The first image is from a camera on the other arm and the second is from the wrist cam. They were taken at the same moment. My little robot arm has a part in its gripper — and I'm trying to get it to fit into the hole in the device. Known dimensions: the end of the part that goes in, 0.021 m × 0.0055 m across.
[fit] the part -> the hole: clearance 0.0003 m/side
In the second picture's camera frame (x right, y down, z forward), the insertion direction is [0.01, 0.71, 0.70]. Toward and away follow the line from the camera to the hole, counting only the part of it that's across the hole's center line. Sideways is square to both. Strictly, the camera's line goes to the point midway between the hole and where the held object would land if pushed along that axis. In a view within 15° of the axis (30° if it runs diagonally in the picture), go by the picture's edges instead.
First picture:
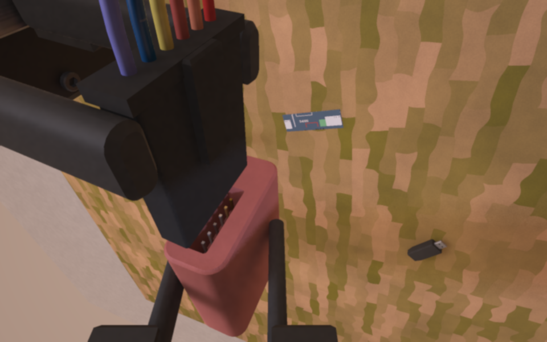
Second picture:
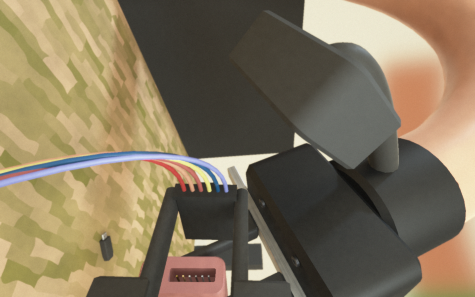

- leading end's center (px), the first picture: [209, 197]
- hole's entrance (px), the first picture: [216, 216]
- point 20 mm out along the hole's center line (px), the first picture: [201, 162]
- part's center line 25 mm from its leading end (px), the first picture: [182, 72]
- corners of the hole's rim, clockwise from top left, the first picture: [226, 184], [245, 190], [205, 254], [183, 246]
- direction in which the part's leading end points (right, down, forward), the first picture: [-0.02, 0.68, 0.73]
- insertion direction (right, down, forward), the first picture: [0.04, 0.70, 0.71]
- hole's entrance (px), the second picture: [192, 274]
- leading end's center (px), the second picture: [210, 234]
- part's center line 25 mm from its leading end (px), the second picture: [206, 197]
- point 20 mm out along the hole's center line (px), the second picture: [186, 256]
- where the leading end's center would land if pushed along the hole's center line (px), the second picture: [214, 256]
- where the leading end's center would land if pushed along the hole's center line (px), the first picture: [227, 258]
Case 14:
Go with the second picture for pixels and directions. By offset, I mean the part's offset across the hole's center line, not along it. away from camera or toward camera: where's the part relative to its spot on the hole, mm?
away from camera, 4.9 mm
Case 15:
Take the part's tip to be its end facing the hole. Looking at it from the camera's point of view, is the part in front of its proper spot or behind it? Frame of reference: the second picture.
behind
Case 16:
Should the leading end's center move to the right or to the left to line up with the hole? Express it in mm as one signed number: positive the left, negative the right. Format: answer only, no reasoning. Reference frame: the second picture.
12.0
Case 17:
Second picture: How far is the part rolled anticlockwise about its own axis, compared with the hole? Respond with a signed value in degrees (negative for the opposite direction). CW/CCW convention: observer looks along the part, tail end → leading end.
-1
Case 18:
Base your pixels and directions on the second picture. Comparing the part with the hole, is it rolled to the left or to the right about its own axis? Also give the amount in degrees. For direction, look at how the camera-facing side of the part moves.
left, 1°
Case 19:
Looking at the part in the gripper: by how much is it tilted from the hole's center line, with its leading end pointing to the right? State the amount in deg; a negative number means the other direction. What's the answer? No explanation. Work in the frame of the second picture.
-1
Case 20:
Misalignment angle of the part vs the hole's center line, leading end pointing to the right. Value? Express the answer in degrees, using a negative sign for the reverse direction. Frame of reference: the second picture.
-1
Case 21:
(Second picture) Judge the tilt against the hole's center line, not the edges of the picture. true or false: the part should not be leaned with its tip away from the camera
false
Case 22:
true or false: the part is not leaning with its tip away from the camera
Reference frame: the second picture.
true
